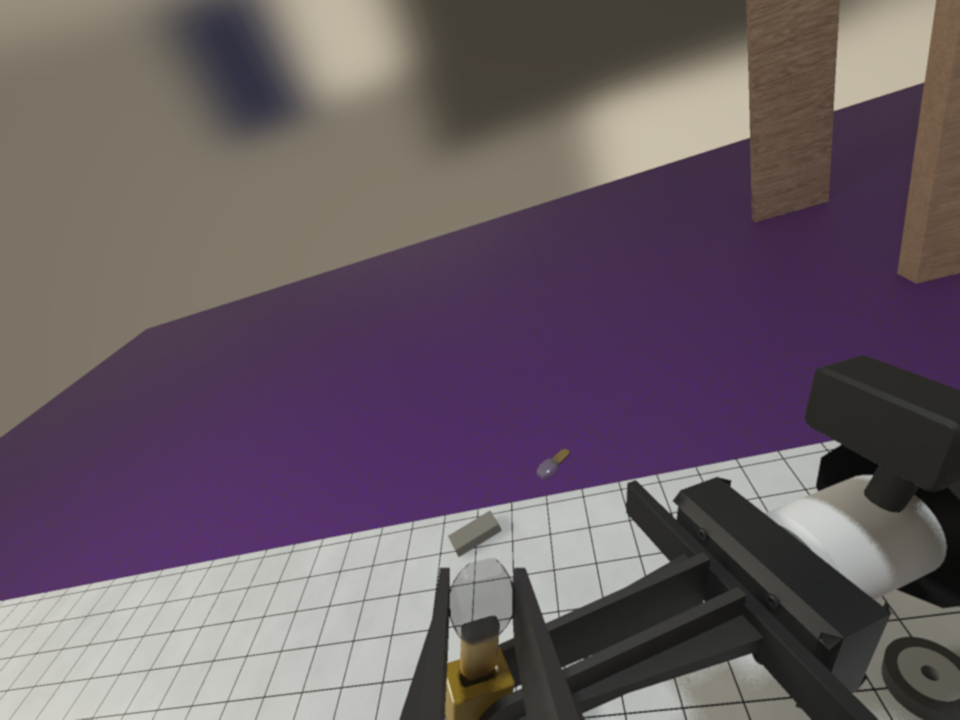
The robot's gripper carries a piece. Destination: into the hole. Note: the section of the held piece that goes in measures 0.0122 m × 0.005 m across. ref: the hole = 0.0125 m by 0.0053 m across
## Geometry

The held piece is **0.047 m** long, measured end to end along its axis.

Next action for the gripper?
It's lined up and straight, so slide it straight in.
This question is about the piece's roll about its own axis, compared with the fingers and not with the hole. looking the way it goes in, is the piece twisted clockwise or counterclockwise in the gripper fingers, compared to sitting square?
counterclockwise
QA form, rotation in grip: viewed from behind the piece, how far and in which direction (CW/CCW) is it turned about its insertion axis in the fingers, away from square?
18° CCW
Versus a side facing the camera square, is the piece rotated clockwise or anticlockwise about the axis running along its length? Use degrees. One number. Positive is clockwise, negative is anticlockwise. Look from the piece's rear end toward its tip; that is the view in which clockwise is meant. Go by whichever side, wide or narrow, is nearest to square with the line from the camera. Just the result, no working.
-22
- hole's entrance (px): (478, 673)
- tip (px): (478, 673)
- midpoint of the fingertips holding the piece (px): (481, 592)
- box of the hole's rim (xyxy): [459, 661, 496, 685]
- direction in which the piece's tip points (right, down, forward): [-0.04, 0.92, 0.40]
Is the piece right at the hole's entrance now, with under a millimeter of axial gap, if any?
yes
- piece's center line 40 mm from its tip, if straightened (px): (482, 585)
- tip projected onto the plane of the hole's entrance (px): (478, 673)
